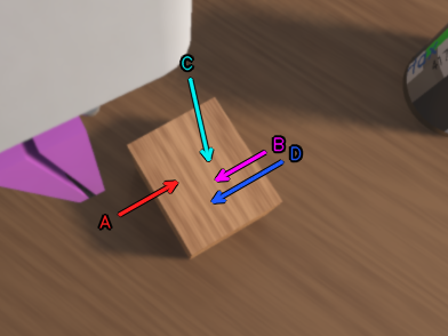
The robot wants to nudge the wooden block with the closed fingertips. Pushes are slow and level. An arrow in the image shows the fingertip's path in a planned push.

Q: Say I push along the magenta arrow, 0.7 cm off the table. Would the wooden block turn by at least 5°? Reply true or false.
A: false
